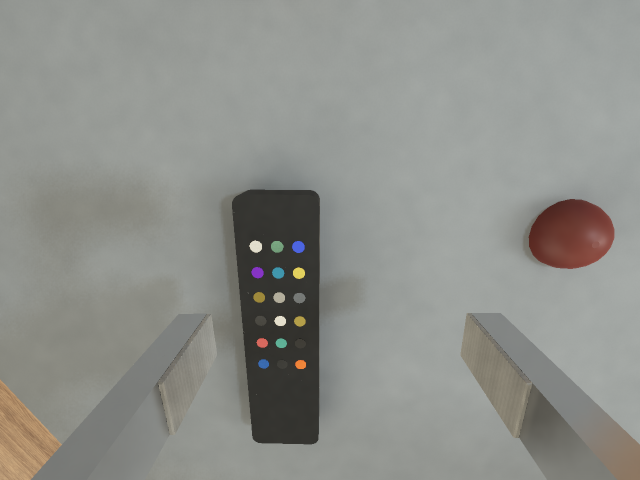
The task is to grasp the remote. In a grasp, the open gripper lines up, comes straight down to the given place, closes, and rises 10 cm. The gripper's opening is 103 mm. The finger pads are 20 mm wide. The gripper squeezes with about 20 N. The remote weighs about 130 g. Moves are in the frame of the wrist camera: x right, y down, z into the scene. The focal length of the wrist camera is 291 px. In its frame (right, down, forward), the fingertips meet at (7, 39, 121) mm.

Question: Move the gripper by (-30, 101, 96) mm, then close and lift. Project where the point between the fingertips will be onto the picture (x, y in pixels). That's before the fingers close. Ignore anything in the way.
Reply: (289, 428)

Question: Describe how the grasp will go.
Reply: It's held firmly, and lifts cleanly.

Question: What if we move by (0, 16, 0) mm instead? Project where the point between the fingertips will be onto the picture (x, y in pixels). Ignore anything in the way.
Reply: (337, 372)

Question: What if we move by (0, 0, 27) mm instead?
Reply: (334, 317)

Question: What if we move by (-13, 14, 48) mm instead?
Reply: (310, 331)

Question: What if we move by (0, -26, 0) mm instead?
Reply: (337, 271)

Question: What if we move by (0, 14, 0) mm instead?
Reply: (337, 367)

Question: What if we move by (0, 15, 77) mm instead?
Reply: (330, 319)

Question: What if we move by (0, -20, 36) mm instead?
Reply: (333, 275)

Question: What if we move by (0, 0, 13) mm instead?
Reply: (335, 325)
